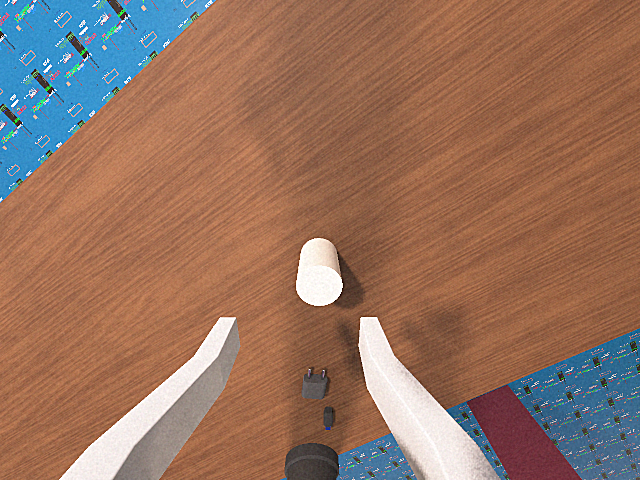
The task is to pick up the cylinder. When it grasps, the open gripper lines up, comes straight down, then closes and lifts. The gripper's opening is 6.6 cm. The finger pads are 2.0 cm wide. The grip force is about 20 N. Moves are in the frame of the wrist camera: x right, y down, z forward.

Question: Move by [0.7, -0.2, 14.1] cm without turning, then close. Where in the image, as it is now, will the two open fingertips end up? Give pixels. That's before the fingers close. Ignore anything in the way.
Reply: [285, 283] and [345, 283]

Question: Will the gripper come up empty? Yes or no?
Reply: Yes
